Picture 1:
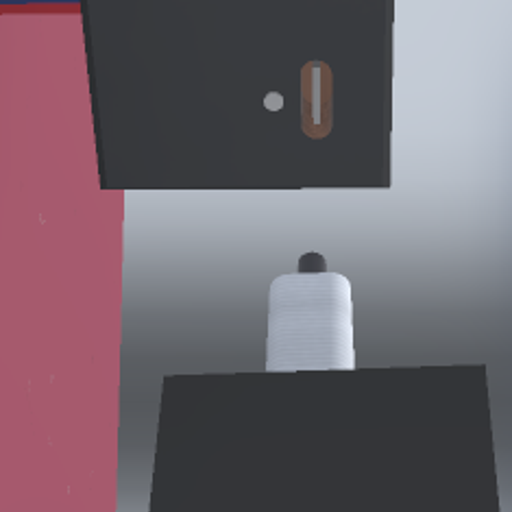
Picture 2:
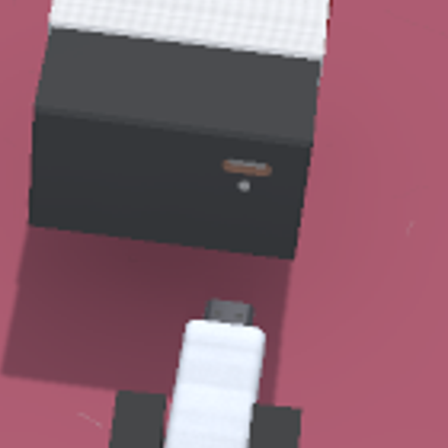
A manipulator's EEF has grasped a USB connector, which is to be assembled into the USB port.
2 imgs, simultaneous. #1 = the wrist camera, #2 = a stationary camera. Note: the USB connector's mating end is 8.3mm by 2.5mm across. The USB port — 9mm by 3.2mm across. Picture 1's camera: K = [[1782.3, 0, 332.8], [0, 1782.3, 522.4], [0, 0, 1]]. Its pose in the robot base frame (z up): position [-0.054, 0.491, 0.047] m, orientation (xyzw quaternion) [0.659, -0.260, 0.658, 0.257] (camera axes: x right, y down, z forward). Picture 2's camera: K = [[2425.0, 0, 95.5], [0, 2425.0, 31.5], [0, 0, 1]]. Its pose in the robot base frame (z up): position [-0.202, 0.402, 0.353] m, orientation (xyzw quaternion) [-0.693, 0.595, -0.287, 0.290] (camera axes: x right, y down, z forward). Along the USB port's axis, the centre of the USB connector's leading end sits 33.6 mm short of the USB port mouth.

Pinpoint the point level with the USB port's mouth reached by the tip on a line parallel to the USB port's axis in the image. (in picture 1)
(316, 100)
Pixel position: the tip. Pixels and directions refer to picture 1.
(313, 290)
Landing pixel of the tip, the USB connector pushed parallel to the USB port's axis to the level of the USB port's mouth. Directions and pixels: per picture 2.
(246, 167)
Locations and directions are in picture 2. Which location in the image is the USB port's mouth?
(246, 167)
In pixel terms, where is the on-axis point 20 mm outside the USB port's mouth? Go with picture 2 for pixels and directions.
(237, 247)
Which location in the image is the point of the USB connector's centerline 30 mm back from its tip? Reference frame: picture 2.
(207, 442)
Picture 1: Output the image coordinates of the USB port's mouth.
(316, 100)
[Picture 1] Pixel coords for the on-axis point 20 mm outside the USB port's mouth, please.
(314, 206)
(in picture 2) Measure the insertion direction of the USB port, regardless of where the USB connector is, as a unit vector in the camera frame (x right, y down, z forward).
[0.13, -0.66, 0.74]
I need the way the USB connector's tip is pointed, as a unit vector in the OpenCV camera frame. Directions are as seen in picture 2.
[0.16, -0.65, 0.74]
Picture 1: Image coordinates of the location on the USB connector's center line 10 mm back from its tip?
(313, 355)
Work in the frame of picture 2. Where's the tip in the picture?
(230, 305)
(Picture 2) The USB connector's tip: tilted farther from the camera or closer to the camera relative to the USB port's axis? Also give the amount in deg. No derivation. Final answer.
0 degrees
